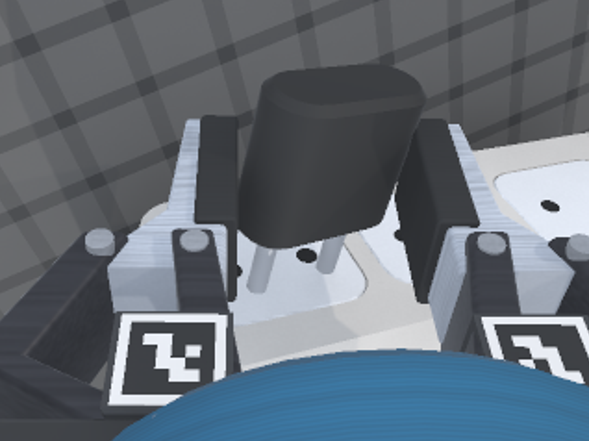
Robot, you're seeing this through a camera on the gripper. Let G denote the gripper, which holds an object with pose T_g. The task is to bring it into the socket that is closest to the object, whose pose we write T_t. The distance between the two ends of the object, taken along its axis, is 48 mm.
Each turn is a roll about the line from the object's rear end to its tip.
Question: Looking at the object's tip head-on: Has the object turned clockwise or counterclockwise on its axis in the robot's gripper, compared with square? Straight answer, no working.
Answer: Clockwise

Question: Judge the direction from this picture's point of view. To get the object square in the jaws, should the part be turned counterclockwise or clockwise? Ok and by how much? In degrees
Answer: Clockwise, 32°

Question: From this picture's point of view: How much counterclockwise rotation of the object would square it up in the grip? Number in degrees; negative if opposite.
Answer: -32

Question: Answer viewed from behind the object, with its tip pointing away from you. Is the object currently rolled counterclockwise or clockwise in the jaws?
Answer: Counterclockwise
